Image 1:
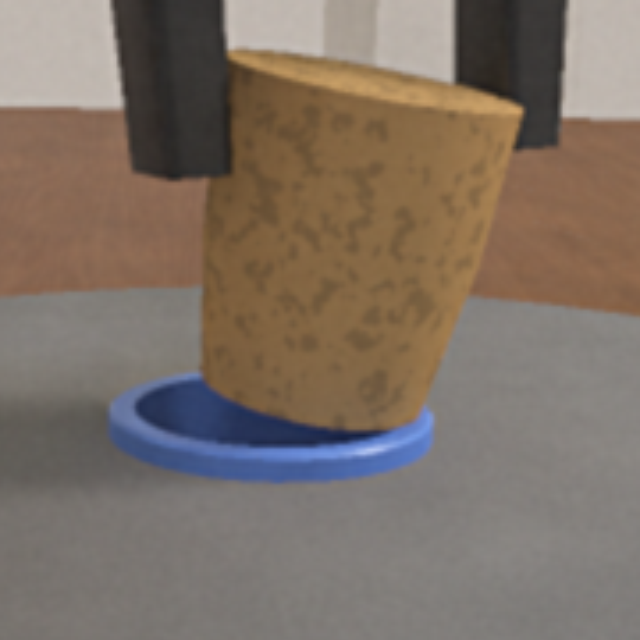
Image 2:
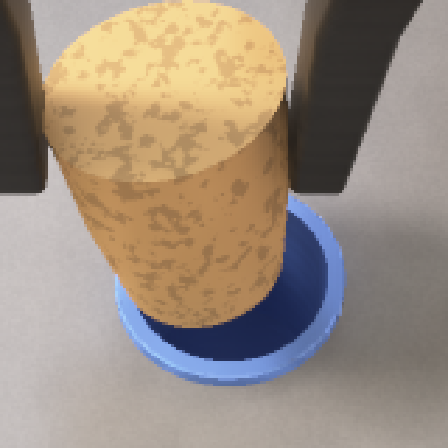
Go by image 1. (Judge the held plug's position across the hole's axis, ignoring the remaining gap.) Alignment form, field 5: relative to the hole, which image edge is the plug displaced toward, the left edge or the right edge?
Right edge
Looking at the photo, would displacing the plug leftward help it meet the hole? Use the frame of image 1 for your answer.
Yes
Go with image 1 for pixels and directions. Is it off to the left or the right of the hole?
right
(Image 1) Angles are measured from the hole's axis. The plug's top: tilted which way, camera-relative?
Toward the camera.
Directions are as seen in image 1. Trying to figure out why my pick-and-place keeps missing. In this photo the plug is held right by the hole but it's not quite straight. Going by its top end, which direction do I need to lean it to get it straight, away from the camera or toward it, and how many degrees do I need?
Away from the camera, 2.2°
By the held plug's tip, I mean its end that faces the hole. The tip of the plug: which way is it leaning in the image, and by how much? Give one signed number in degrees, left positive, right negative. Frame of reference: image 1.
9.0°
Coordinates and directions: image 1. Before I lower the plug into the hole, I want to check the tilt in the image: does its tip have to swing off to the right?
Yes
